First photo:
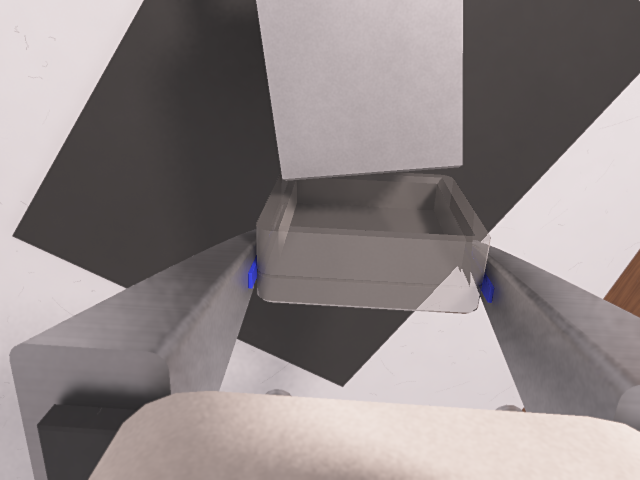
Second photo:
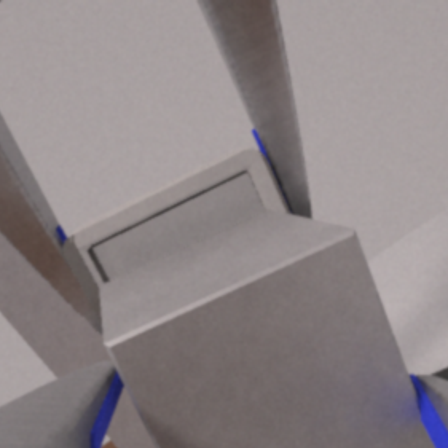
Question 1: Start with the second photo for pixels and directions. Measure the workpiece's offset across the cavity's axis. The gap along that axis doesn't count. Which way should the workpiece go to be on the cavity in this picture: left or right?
left

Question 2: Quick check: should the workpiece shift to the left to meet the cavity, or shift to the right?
It should shift to the left.

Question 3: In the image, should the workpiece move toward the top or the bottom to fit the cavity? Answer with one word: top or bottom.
top

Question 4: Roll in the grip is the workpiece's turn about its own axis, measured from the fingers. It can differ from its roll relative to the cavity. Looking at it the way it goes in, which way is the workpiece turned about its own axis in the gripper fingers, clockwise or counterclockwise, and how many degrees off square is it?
26° counterclockwise

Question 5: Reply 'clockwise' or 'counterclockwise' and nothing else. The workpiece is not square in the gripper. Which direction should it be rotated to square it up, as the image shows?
clockwise

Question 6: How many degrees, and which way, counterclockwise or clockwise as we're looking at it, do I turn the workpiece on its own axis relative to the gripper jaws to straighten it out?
26 degrees clockwise

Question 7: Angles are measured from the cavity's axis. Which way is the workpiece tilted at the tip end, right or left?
Left

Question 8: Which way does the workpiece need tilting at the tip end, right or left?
Right

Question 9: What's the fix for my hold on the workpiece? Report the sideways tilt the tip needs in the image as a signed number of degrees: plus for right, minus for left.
7°

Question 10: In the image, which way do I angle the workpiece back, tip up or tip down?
Tip up

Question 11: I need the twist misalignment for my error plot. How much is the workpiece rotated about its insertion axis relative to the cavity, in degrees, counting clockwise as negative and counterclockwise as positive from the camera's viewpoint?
-2°
